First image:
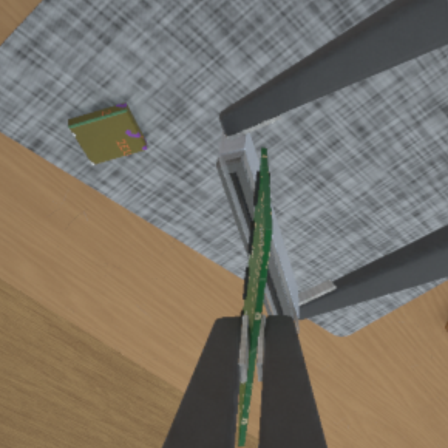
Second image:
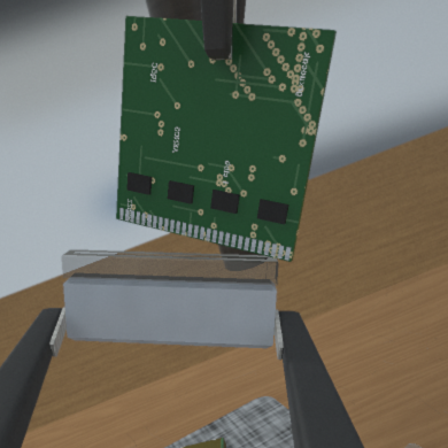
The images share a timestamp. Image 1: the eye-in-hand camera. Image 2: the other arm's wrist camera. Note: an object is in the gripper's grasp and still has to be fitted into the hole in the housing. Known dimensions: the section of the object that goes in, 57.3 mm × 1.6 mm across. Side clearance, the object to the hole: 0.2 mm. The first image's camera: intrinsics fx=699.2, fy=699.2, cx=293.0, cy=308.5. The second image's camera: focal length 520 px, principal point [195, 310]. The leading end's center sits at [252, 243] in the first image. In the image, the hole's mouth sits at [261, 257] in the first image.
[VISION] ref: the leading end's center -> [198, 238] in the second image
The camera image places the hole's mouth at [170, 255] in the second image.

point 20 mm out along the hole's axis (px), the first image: [259, 295]
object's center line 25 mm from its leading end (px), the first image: [253, 283]
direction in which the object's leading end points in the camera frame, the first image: [-0.05, -0.49, 0.87]
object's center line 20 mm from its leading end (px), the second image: [206, 169]
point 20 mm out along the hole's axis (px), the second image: [170, 186]
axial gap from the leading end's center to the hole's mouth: 5.2 mm
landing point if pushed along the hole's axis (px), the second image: [198, 256]
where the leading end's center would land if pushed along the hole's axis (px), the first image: [253, 234]

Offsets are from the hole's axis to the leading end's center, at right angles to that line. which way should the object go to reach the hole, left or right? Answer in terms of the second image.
left

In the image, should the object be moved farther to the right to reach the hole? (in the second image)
No

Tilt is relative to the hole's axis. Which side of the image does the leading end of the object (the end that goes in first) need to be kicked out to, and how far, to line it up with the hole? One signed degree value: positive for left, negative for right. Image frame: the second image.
-5°

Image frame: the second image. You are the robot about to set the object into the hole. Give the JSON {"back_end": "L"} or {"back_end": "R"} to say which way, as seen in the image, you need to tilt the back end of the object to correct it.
{"back_end": "L"}

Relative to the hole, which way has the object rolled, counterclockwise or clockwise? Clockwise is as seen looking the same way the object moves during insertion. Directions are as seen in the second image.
clockwise

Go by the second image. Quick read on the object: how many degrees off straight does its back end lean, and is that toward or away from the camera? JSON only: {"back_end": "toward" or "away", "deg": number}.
{"back_end": "toward", "deg": 5}

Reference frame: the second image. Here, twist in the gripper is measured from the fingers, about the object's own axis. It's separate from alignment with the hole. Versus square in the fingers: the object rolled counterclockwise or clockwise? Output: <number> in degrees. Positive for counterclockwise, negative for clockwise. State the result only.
-10
